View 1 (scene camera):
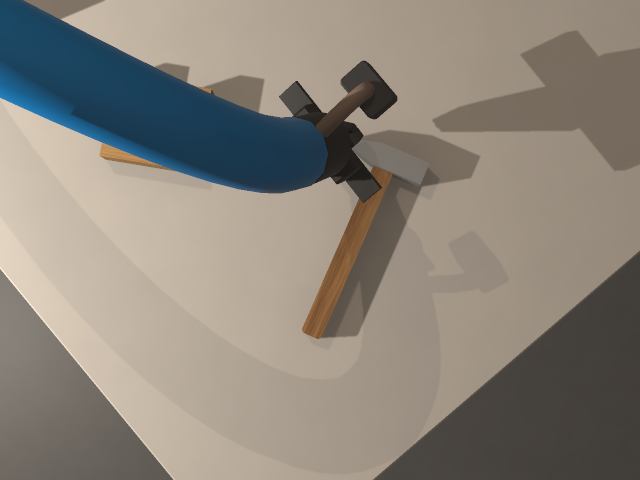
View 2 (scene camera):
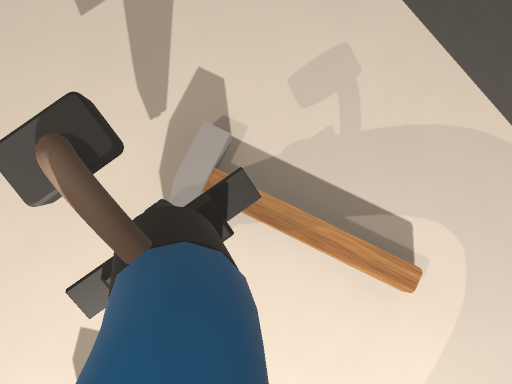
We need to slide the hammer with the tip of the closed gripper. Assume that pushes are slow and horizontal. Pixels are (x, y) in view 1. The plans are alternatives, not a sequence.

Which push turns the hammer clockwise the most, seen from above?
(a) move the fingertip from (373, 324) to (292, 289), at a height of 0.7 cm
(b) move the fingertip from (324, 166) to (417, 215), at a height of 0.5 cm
(a)
